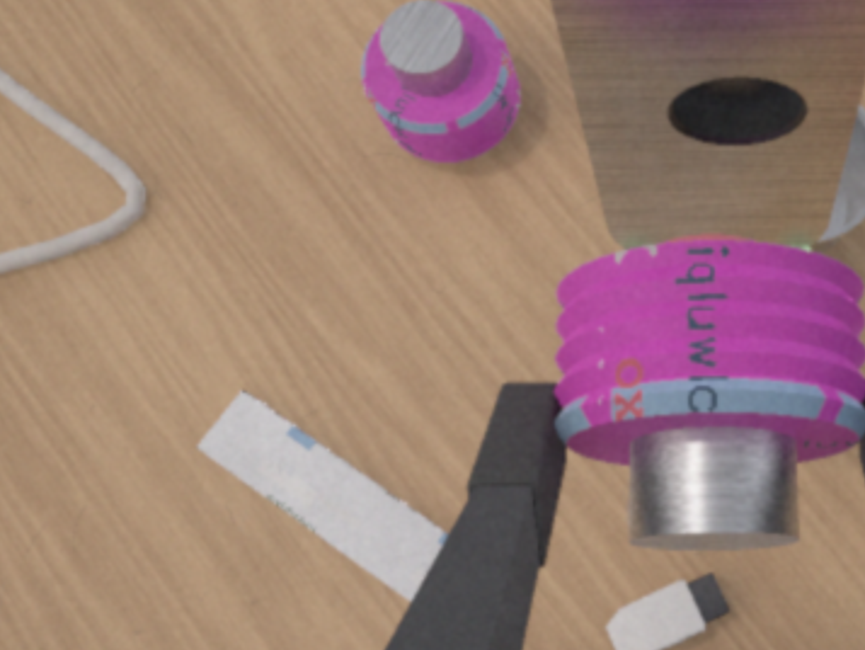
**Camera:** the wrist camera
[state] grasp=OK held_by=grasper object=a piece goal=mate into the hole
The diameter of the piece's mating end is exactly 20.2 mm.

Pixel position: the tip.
x=709, y=257
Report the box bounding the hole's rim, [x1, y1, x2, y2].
[673, 80, 801, 143]
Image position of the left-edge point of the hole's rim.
x=673, y=115
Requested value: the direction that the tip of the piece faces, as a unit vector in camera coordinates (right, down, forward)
[-0.02, -0.97, 0.23]
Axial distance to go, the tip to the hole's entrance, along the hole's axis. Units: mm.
25 mm
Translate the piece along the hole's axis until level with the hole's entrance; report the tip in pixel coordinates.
x=707, y=113
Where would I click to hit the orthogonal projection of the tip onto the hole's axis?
x=740, y=257
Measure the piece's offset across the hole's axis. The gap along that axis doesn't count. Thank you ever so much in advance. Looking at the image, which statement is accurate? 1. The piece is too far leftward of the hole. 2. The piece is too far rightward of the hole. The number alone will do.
1
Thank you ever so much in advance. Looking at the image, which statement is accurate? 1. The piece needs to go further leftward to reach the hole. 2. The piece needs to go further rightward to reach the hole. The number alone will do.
2
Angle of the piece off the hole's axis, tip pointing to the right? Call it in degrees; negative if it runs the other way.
0
